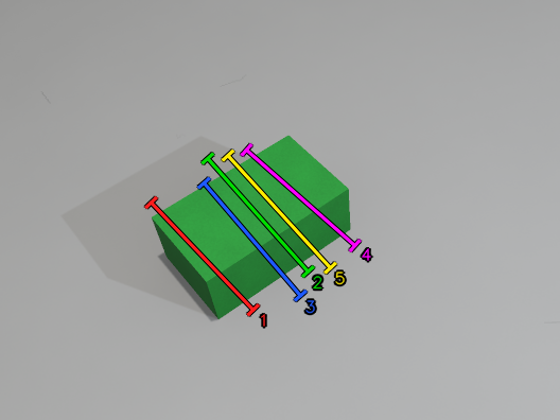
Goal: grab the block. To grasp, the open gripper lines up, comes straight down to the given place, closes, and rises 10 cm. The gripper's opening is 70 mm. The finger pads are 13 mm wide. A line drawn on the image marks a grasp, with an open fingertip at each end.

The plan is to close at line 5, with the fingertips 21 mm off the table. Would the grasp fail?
No
